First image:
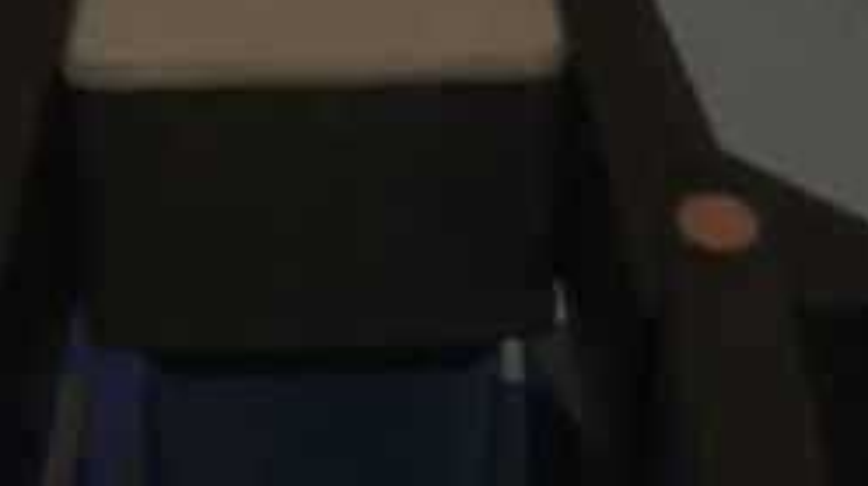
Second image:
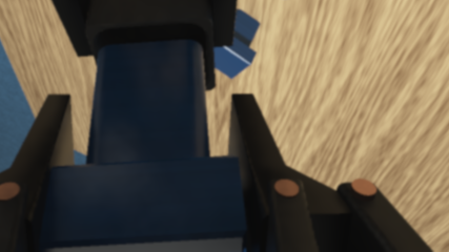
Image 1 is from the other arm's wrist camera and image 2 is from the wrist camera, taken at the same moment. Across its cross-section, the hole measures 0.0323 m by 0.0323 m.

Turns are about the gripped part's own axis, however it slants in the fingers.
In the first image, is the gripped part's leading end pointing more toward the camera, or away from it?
toward

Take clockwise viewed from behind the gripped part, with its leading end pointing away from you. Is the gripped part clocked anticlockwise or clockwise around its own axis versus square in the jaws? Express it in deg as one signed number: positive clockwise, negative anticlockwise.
-6.5

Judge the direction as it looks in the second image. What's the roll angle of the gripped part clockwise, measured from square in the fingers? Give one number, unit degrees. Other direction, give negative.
-6.5
